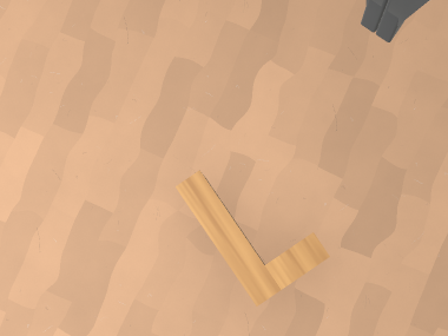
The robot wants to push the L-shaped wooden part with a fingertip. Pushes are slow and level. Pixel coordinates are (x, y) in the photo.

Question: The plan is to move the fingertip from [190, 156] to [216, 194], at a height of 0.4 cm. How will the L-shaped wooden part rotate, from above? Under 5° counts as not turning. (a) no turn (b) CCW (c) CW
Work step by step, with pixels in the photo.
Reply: In the photo, it goes mostly down.
The center of mass is at [249, 246].
The push's line passes through the center of mass.
Pushing down, through the center of mass, slides it with almost no turn.
Answer: a
